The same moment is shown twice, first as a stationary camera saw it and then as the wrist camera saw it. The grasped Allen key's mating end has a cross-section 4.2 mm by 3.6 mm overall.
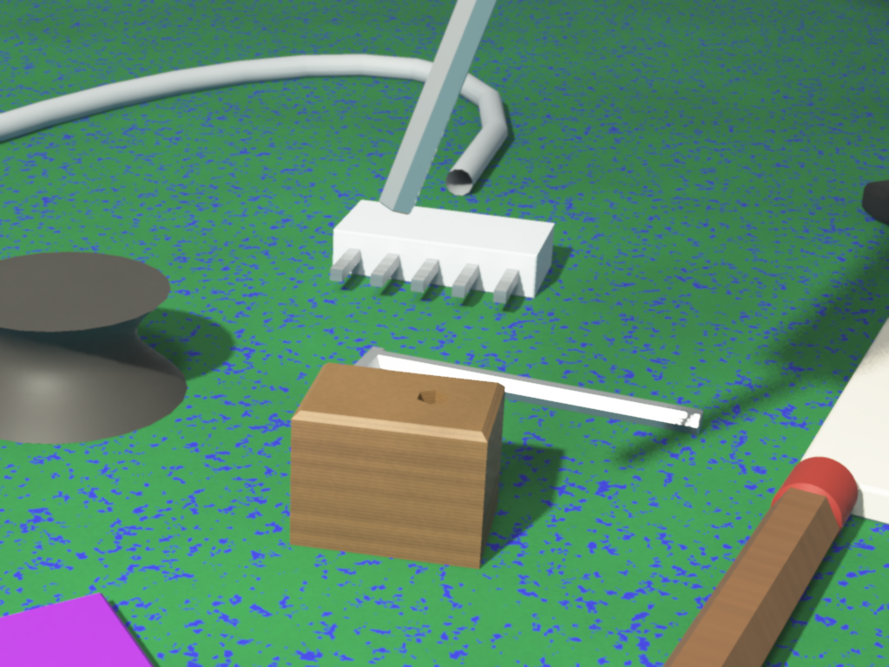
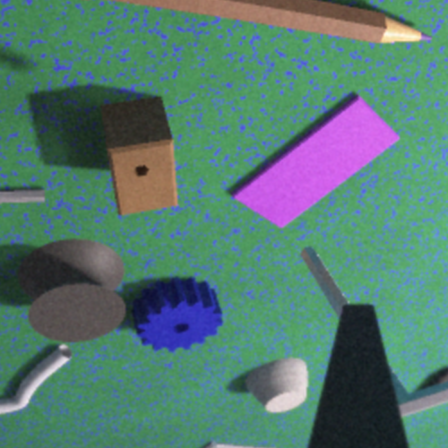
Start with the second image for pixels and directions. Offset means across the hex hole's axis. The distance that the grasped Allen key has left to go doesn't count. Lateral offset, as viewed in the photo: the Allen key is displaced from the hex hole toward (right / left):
Right
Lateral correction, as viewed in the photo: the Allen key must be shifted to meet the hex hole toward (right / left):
Left
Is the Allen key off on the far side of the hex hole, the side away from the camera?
Yes
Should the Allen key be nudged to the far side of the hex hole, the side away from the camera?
No
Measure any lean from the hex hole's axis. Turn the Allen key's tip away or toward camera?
toward
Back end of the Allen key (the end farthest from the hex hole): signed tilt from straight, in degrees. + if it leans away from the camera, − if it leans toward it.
-18°
